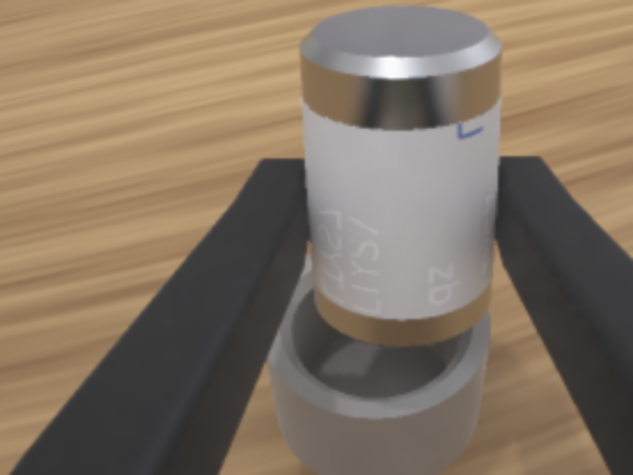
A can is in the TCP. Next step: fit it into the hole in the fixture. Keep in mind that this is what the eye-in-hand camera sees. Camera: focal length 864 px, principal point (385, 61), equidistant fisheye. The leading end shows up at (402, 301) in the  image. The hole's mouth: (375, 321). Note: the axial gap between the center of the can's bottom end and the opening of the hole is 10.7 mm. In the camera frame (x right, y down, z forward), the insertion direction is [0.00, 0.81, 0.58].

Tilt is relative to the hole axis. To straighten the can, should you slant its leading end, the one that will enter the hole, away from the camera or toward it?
away
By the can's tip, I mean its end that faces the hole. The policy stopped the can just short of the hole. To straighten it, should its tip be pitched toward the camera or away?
Its tip should be pitched away from the camera.
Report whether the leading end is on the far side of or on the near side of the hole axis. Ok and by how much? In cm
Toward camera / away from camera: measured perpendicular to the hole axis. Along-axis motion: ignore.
0.40 cm to the near side
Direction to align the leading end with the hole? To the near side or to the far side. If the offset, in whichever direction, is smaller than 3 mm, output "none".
far side
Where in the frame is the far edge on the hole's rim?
(376, 257)
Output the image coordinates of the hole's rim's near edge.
(375, 392)
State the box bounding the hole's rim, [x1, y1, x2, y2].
[290, 258, 460, 392]
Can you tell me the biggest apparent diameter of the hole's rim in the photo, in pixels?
170
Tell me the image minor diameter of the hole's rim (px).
133
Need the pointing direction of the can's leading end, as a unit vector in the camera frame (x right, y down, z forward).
[0.02, 0.94, 0.33]
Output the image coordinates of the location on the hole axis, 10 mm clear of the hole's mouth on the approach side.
(375, 286)
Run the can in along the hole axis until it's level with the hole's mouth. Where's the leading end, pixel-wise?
(402, 338)
